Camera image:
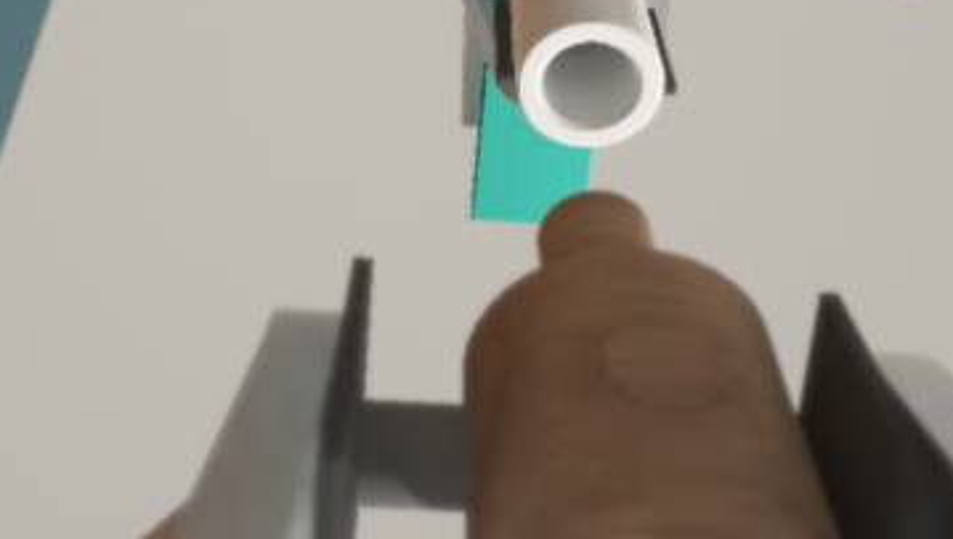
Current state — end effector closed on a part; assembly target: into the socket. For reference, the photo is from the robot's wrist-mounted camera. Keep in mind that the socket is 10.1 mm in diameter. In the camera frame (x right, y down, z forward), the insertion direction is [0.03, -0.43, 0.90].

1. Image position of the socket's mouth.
(589, 85)
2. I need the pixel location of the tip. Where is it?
(593, 234)
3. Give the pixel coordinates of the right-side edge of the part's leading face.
(647, 226)
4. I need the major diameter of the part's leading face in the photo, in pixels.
109 px
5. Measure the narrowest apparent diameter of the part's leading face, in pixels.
86 px
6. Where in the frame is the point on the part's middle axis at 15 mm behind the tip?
(614, 360)
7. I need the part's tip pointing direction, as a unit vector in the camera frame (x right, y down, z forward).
[0.00, -0.45, 0.89]
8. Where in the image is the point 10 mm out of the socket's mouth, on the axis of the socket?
(598, 137)
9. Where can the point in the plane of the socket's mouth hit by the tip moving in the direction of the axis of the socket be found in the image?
(572, 85)
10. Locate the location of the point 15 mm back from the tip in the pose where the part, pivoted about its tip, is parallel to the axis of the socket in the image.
(610, 357)
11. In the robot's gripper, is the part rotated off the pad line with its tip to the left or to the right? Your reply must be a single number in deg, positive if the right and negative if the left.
-1.8
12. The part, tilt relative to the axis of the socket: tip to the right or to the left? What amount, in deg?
left, 1.0°
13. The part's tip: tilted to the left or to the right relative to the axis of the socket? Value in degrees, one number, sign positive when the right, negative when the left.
-1.0
